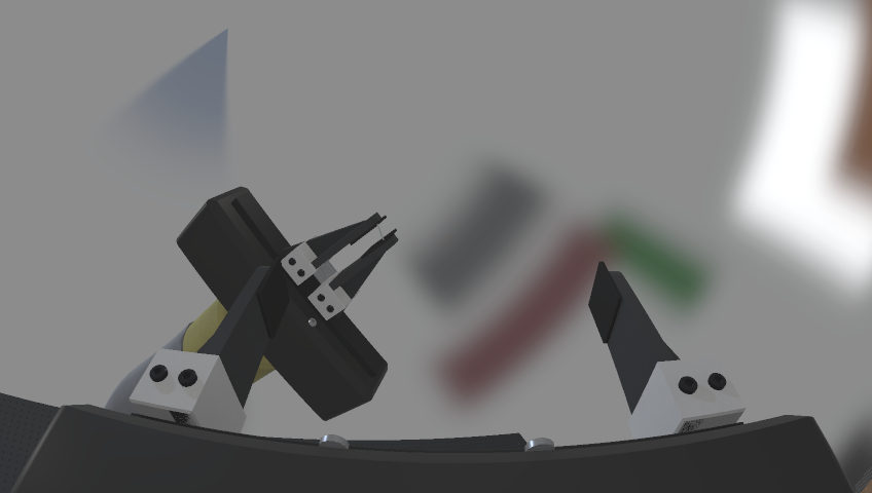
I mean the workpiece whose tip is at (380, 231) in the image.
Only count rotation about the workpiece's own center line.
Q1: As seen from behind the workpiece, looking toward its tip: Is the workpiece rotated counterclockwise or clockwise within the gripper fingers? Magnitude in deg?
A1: Counterclockwise, 17°
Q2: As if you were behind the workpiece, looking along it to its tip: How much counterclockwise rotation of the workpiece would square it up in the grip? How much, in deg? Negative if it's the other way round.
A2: -17
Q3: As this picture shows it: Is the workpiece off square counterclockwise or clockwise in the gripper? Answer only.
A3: Clockwise
